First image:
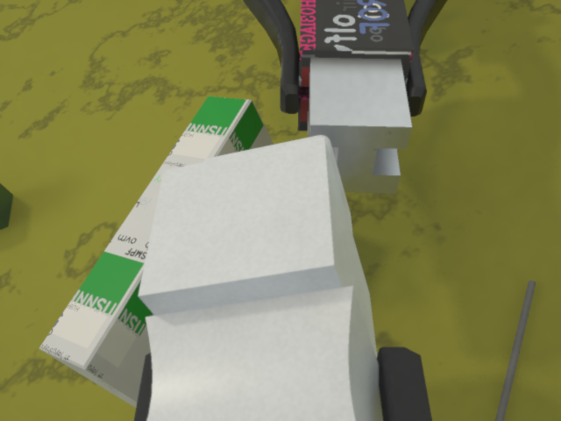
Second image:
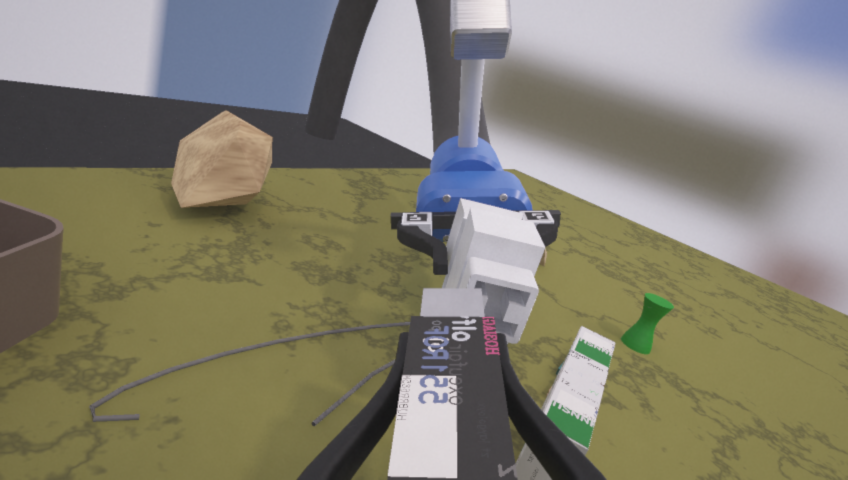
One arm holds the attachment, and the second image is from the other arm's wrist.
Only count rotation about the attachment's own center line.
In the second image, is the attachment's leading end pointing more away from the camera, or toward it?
Toward

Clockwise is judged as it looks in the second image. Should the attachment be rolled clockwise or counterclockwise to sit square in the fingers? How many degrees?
Counterclockwise, 15.4°

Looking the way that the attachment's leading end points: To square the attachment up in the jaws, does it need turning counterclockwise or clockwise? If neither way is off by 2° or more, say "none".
Clockwise

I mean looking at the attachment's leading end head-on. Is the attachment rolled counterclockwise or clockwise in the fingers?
Clockwise

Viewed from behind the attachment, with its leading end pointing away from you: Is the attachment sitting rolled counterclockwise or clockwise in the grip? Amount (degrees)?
Counterclockwise, 15.4°
